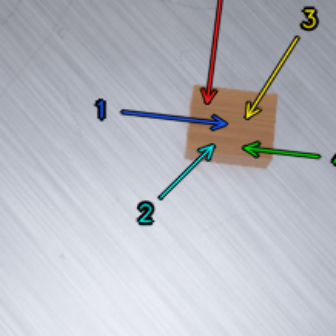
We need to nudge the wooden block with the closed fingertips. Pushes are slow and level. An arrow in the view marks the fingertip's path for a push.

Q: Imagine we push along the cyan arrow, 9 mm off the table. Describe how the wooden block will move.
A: It slides, and turns clockwise by about 15° (seen from above).
